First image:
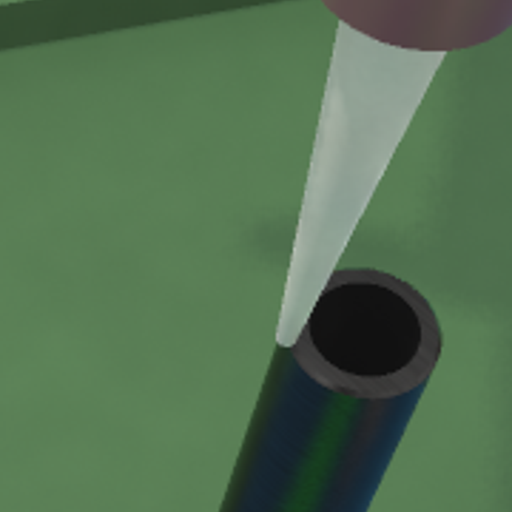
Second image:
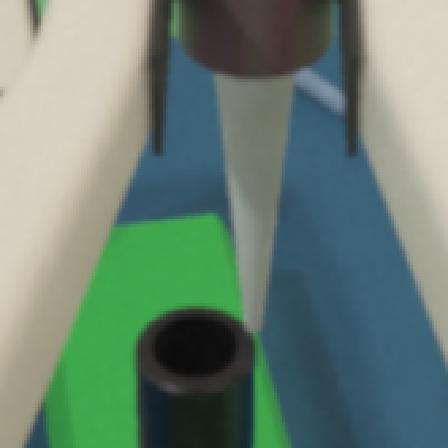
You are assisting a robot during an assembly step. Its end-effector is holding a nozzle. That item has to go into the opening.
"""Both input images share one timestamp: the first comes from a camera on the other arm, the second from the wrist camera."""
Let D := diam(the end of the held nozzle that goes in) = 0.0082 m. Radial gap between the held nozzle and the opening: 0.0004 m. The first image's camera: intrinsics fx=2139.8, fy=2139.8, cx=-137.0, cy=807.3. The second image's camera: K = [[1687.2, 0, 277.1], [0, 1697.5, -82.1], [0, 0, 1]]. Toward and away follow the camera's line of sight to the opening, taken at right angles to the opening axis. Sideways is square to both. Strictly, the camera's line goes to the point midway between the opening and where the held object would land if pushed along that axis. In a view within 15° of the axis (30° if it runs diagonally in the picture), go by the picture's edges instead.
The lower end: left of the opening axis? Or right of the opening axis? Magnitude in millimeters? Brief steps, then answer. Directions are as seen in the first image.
Lower end at (285, 338), opening at (364, 329)
Gap along the axis ≈ 0.2 mm
Pushed straight in, it lands at (285, 339)
Its miss has a component of 70.7 px left
Scale that way ≈ 12.51 px/mm
Offset = 70.7 / 12.51 = 5.7 mm
So: 5.7 mm left
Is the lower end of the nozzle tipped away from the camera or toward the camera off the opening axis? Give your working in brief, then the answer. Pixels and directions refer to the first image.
If it were straight, the nozzle would be seen about 37° from end-on
It's seen about 39° from end-on
Its top leans 39 - 37 = 2° away from the camera, so its lower end points toward the camera
So: toward
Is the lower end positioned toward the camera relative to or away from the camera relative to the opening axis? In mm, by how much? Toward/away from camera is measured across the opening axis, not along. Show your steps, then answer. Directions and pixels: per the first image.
The first image: lower end at (285, 338), opening at (364, 329)
The second image: lower end at (253, 326), opening at (195, 346)
Let g be the gap along the axis, d the offset away from the first image's camera, and s the offset to the right in the first image
s ≈ -5.7 mm
In the first image it looks -2.7 mm out along the axis: 0.61 g + 0.79 d + 0.02 s = -2.7
In the second image it looks 1.9 mm out along the axis: 0.72 g - 0.69 d + 0.11 s = 1.9
Solving: g = 0.2 mm, d = -3.4 mm
So: 3.4 mm toward
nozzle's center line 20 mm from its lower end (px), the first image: (346, 166)
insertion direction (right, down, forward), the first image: [-0.02, 0.38, 0.93]
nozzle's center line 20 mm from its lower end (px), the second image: (254, 182)
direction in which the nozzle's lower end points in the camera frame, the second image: [-0.01, 0.84, 0.54]
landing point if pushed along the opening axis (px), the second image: (253, 327)
